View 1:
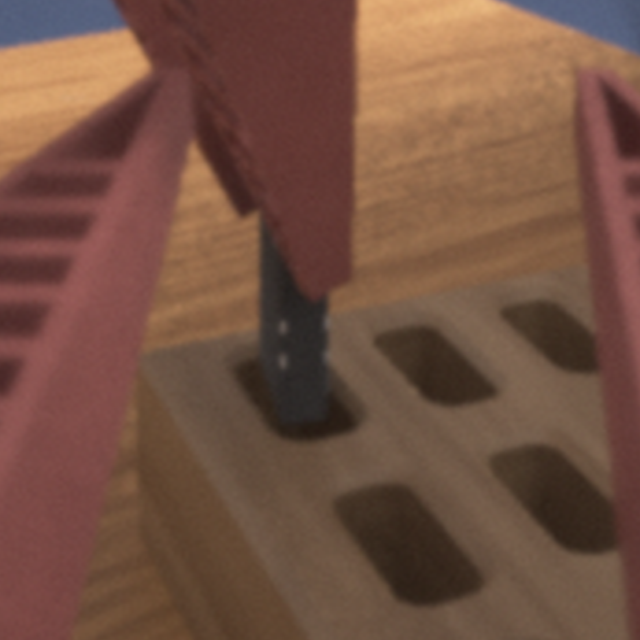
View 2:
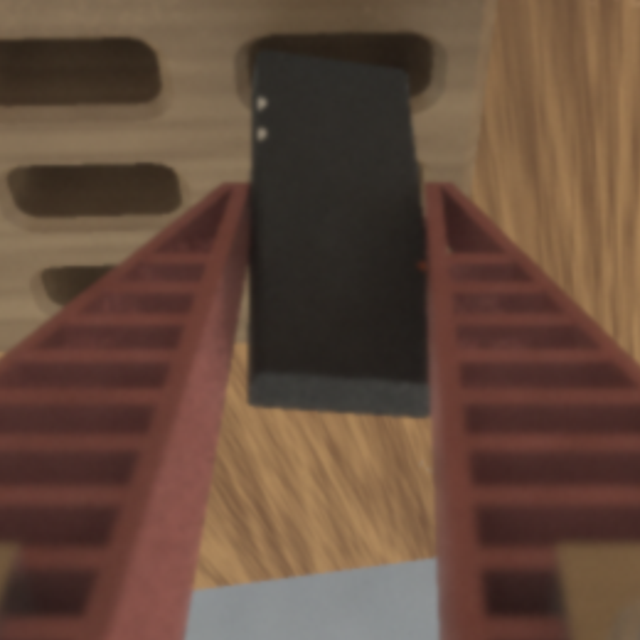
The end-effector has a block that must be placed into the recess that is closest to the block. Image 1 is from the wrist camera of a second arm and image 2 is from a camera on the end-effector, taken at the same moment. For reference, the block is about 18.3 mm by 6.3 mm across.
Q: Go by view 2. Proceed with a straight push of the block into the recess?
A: No. Turn the block 12.0° anticlockwise, as seen from its rear end. Then guide it straight in.

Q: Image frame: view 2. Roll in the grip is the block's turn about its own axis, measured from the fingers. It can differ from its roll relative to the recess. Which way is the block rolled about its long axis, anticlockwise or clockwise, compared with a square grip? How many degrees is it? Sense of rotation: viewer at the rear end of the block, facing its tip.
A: clockwise, 14.0°
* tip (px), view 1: (292, 384)
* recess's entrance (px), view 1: (294, 387)
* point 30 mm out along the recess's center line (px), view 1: (299, 184)
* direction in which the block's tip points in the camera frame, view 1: [-0.05, 0.92, 0.38]
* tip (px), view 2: (329, 78)
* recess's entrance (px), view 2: (341, 76)
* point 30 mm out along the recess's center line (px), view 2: (352, 269)
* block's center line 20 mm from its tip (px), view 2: (335, 200)
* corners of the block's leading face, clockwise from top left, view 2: (258, 48), (408, 69), (396, 107), (250, 87)
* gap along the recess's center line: 1.4 mm
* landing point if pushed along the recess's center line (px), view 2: (329, 70)
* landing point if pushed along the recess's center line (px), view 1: (292, 394)
